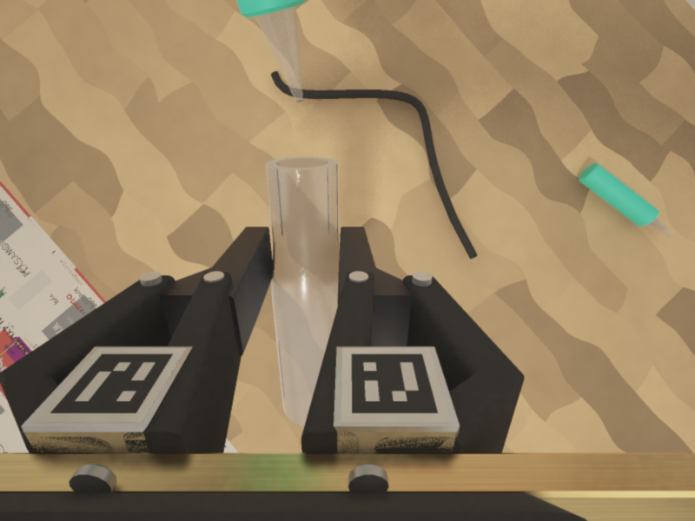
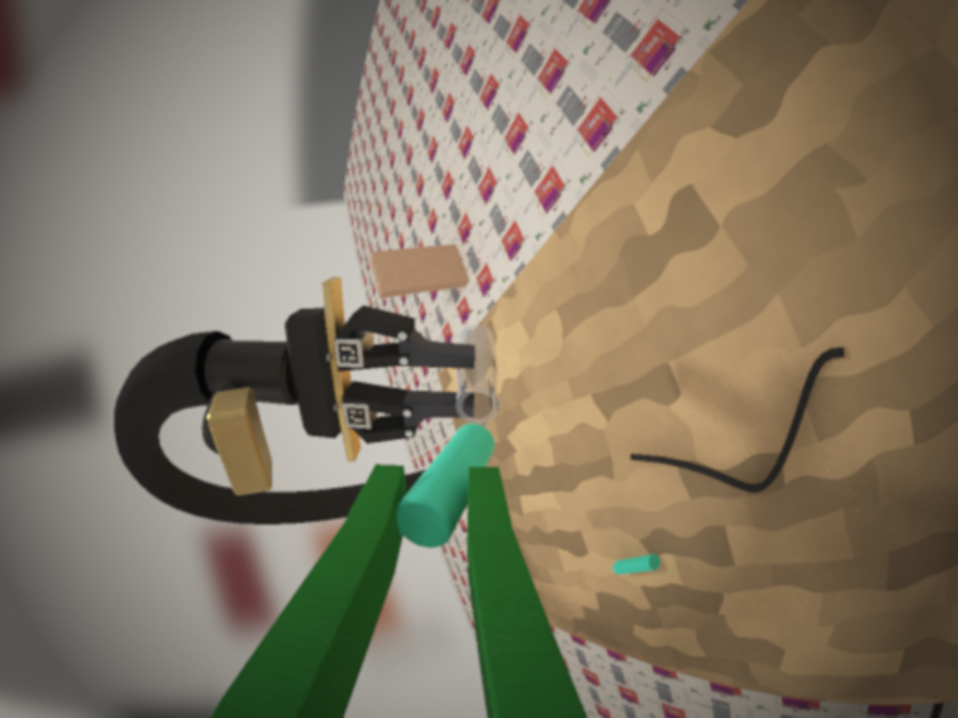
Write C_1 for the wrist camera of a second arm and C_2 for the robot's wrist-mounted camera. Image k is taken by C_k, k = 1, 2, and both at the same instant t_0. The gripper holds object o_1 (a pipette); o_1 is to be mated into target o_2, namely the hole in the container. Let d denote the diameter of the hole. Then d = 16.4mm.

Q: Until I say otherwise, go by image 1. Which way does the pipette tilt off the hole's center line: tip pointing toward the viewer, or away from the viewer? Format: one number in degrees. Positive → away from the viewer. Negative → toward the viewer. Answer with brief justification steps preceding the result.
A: If it were straight, the pipette would be seen about 89° from end-on
It's seen about 76° from end-on
Its back end leans 89 - 76 = 13° toward the viewer, so its tip points away from the viewer
=> 13
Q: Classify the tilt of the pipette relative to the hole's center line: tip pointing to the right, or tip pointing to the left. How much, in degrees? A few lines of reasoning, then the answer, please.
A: Tip at [299, 100]
20 mm back along its center line: [279, 25]
If it were straight, that would be at [295, 23]
The difference has a component of 16.0 px to the left
At about 3.63 px/mm, that's 16.0 / 3.63 = 4.4 mm
Its back end leans asin(4.4 / 20) = 13° that way, so its tip points to the right
=> 13° right
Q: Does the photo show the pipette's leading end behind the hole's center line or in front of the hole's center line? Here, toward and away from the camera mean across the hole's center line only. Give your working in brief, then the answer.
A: Image 1: tip at [299, 100], hole at [302, 162]
Image 2: tip at [486, 423], hole at [477, 406]
Let g be the gap along the axis, d the offset away from image 1's camera, and s the offset to the right in image 1
s ≈ 0.2 mm
In image 1 it looks 18.3 mm out along the axis: 0.98 g + 0.17 d = 18.3
In image 2 it looks 4.1 mm across the axis (right is positive): 1.0 d + 0.09 s = 4.1
Solving: g = 18.0 mm, d = 4.1 mm
=> Behind
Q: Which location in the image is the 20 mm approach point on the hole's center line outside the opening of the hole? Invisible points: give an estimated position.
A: [298, 93]
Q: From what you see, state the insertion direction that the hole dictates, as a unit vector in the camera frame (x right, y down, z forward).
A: [0.00, 0.90, 0.43]
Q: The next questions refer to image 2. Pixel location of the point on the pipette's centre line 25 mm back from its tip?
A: [473, 443]
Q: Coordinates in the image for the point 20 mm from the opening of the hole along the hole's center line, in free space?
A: [477, 426]
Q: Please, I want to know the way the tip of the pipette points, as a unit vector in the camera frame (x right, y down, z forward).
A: [0.24, -0.16, 0.96]
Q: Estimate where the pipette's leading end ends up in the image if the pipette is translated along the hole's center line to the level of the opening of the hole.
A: [485, 405]
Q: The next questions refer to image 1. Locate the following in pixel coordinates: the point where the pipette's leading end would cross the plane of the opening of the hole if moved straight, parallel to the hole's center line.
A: [302, 160]
